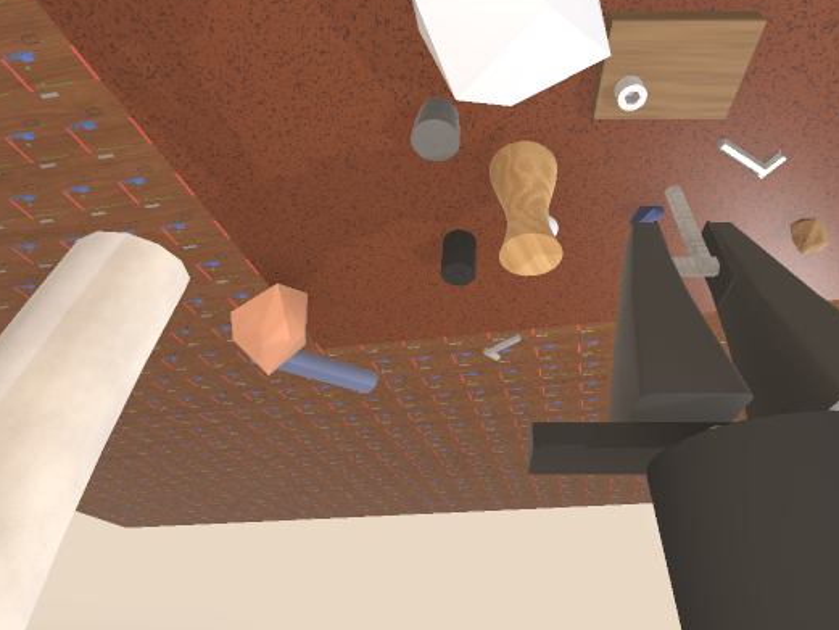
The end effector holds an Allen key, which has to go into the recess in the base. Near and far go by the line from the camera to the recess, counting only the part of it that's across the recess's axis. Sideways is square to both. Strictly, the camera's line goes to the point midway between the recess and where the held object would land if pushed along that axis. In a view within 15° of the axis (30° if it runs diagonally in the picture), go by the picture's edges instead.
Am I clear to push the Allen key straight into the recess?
Yes. It's lined up and straight, so guide it straight in.
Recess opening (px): x=632, y=98
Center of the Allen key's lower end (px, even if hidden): x=672, y=191
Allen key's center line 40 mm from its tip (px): x=705, y=270
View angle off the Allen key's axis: 45°
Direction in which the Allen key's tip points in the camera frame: [0.01, -0.73, 0.68]
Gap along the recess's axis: 71.7 mm
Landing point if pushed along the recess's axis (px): x=632, y=97
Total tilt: 0°
